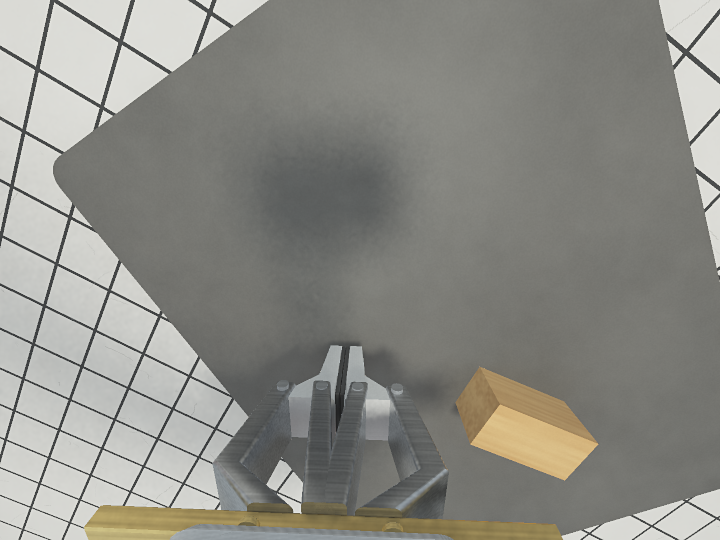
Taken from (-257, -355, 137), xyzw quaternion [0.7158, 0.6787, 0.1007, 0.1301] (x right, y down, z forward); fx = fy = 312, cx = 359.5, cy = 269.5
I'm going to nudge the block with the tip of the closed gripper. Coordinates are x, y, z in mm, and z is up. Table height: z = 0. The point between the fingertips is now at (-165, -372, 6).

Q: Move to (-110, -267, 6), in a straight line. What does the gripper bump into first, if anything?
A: The block
